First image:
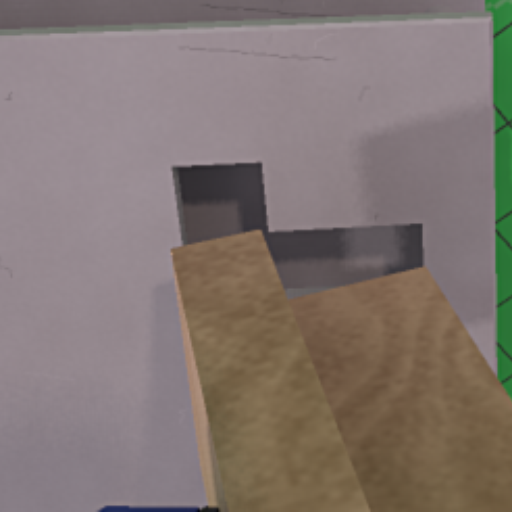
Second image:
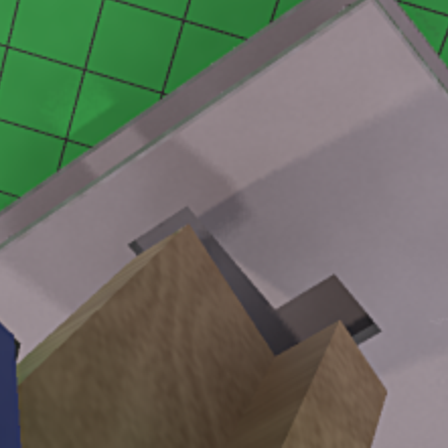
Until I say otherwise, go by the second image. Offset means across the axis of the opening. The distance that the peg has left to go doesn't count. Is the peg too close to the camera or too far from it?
Too close
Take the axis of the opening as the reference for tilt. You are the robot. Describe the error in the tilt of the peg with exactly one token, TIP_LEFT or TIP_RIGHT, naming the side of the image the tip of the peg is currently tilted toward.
TIP_RIGHT
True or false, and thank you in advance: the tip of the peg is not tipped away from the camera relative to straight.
False
